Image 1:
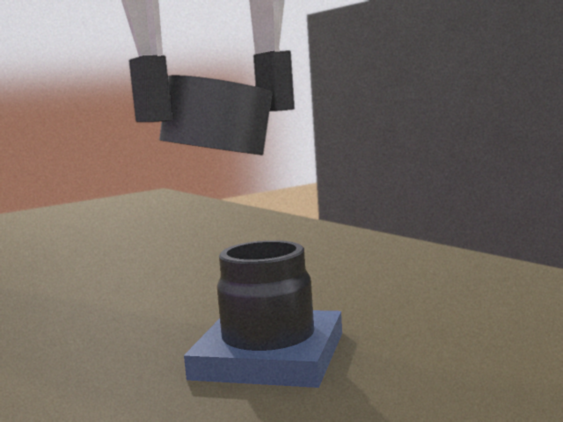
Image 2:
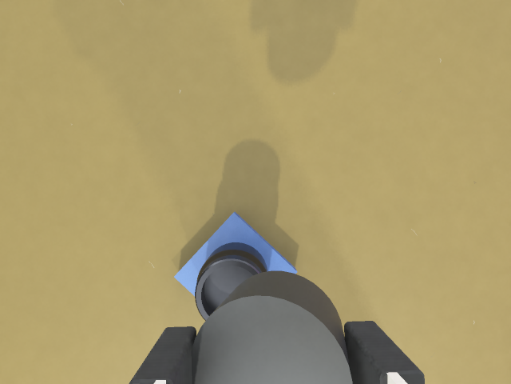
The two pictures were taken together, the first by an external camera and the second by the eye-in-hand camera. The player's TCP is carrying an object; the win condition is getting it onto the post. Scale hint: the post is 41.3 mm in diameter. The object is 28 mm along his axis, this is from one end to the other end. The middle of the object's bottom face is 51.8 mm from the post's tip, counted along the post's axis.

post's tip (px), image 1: (261, 250)
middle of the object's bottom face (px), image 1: (211, 148)
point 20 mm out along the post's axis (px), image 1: (258, 209)
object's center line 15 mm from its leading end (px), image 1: (216, 114)
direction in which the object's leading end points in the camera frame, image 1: [-0.14, 0.99, 0.09]
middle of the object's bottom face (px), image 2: (279, 332)
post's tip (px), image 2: (231, 295)
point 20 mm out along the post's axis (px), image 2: (227, 310)
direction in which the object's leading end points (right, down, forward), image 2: [0.23, 0.02, 0.97]
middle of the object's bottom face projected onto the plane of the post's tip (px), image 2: (271, 286)
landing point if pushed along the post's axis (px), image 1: (221, 261)

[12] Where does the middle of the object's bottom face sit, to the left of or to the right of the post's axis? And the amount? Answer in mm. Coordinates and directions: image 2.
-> right, 23 mm

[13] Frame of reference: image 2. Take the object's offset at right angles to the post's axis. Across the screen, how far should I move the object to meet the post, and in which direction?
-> 23 mm to the left

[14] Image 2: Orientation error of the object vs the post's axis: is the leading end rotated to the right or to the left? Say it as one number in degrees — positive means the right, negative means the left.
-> 13.5

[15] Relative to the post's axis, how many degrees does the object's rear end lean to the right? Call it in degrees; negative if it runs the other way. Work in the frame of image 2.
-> -13.5

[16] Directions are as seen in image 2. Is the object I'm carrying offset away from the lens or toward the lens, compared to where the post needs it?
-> It's offset toward the lens.

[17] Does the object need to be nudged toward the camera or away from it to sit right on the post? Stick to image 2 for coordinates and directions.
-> Away from it

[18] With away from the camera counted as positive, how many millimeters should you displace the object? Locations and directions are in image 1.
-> 14 mm
